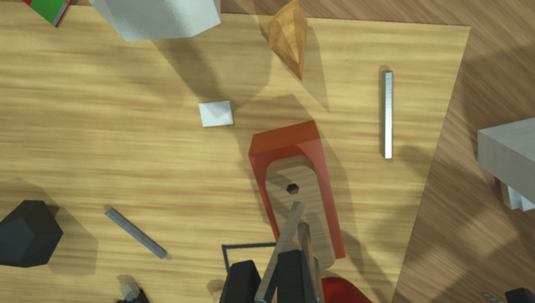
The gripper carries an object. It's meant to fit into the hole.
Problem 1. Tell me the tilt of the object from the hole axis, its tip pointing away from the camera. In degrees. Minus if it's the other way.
-3
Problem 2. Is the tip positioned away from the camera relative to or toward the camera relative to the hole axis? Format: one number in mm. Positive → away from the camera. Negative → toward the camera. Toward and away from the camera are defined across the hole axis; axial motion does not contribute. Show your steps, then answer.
Tip at [298, 205], hole at [292, 189]
Gap along the axis ≈ 12.2 mm
Pushed straight in, it lands at [297, 193]
Its miss has a component of 4.8 px away from the camera
Scale that way ≈ 1.48 px/mm
Offset = 4.8 / 1.48 = 3.2 mm
Answer: 3.2
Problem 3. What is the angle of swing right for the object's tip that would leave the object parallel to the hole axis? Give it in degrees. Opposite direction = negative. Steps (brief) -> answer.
Tip at [298, 205]
50 mm back along its center line: [270, 281]
If it were straight, that would be at [306, 279]
The difference has a component of 36.3 px left
At about 2.52 px/mm, that's 36.3 / 2.52 = 14.4 mm
Its rear end leans asin(14.4 / 50) = 17° that way, so its tip points right
Answer: -17
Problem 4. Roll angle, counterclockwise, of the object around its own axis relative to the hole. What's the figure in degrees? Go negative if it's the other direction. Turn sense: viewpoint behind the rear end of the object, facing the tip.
3
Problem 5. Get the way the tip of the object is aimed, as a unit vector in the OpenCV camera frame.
[0.31, -0.44, 0.85]
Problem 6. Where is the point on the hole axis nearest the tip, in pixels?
[293, 200]
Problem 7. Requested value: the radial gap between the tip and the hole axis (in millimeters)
4.1 mm
